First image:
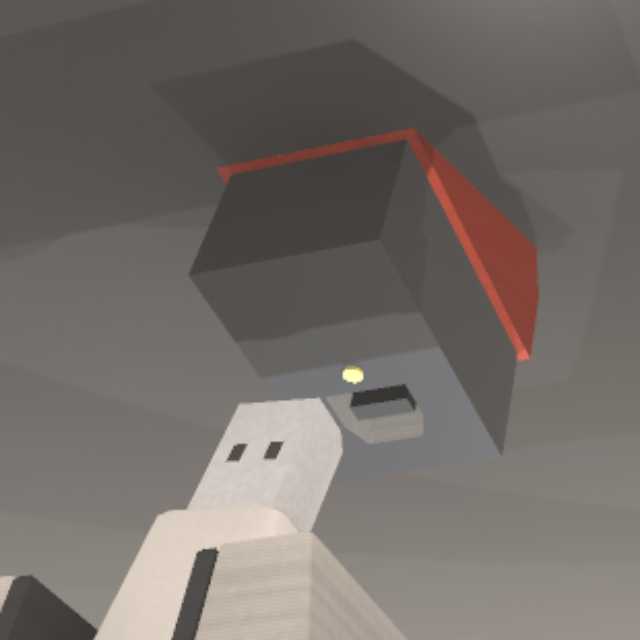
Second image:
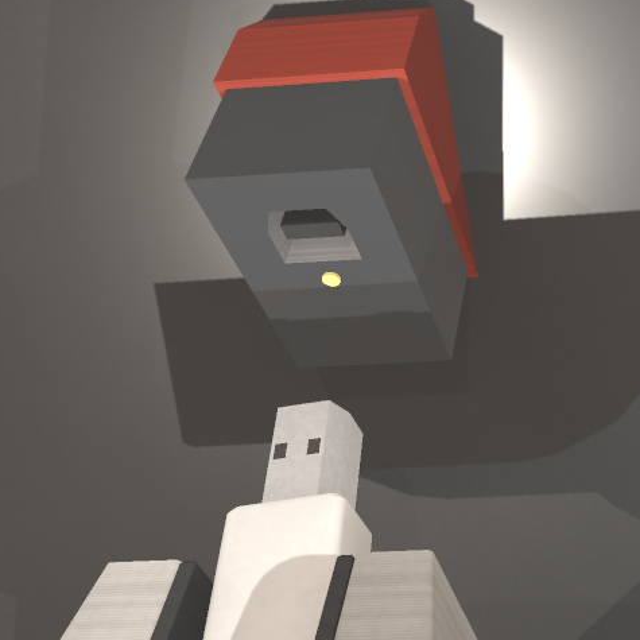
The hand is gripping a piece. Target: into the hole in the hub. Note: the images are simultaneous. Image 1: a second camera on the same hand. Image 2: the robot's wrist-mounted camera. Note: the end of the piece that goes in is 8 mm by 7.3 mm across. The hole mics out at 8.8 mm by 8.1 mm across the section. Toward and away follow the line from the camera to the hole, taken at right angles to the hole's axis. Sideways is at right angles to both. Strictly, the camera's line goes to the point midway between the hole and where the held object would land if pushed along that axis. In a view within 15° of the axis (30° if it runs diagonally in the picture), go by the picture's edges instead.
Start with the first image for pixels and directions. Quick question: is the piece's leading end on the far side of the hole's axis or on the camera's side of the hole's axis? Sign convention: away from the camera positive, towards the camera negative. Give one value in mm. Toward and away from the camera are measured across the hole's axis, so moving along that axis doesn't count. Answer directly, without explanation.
-13.4
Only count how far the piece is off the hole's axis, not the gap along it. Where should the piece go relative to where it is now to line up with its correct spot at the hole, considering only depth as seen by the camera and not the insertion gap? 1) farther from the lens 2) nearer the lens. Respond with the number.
1
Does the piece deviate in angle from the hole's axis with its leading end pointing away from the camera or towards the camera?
towards
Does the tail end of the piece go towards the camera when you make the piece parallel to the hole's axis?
yes
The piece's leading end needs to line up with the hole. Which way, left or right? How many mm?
right, 7.2 mm
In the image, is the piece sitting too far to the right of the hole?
No
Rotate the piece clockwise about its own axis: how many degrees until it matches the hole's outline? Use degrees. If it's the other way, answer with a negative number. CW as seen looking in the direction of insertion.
1
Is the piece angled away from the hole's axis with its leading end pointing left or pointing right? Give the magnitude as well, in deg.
right, 6 degrees
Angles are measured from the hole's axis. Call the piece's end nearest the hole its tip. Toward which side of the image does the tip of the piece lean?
Right
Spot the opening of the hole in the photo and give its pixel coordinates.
[380, 415]
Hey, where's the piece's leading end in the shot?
[298, 425]
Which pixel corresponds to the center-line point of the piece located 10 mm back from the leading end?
[255, 521]
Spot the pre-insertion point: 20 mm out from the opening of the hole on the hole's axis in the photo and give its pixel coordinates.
[338, 588]
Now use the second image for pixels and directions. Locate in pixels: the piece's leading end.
[316, 420]
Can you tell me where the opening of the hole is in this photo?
[310, 236]
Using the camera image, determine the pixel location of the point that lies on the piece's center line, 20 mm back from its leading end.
[291, 596]
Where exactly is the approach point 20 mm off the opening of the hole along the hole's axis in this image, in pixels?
[259, 391]
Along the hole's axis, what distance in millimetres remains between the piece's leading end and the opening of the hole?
13.4 mm
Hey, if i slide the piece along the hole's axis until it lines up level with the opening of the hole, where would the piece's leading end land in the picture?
[343, 324]
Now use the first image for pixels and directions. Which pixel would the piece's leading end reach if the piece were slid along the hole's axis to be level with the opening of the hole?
[331, 314]
